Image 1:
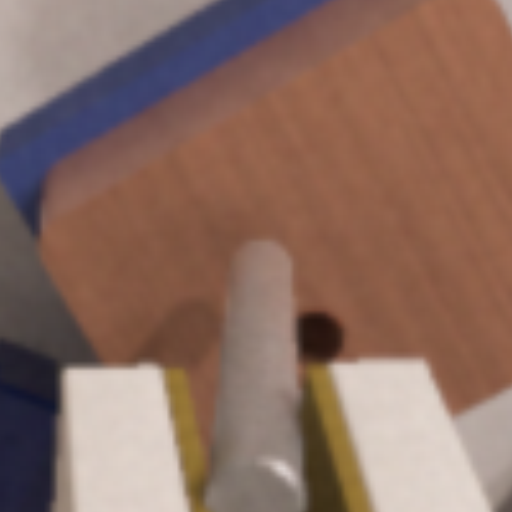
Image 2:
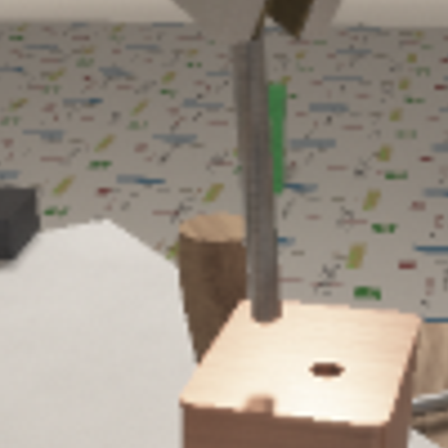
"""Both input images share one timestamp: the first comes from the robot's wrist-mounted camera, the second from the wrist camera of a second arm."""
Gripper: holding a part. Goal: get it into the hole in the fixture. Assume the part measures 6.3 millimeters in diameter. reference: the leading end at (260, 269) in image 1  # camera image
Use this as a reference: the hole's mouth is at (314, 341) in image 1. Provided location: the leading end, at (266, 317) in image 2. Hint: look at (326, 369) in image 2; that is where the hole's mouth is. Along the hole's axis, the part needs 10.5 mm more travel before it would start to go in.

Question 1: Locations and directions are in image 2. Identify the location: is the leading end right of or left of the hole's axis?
left

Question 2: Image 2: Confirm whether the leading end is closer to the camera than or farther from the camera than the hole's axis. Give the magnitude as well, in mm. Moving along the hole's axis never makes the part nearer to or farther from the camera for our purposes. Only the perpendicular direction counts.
farther, 1 mm

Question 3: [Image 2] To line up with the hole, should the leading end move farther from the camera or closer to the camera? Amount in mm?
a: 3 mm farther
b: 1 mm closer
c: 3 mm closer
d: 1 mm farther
b

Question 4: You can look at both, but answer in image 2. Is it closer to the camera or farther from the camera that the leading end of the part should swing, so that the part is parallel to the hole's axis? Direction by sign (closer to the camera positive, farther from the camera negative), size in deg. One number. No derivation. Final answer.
4

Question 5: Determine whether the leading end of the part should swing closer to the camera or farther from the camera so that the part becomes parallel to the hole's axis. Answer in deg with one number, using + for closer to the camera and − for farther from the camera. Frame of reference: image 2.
4

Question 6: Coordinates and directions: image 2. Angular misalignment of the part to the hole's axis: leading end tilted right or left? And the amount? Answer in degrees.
right, 4°

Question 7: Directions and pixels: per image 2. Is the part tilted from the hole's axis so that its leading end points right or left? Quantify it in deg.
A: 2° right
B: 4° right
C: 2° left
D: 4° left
B

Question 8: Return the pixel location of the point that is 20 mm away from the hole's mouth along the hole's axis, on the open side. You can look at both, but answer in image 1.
(340, 391)

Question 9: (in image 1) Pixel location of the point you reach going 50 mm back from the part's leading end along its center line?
(257, 399)

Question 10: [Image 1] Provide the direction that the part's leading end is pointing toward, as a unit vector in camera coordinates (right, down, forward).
[0.18, -0.30, 0.94]

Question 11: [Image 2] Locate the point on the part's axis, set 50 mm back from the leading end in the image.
(248, 56)

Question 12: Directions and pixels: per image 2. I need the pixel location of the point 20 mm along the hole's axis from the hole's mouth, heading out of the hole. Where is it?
(331, 275)

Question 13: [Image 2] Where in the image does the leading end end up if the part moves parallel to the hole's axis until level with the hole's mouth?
(266, 365)

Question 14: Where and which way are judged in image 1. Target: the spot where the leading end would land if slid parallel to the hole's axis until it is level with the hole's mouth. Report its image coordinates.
(250, 248)

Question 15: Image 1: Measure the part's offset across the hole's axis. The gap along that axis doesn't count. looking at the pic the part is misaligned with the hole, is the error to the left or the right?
to the left

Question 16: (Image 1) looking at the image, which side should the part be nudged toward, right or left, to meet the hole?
right
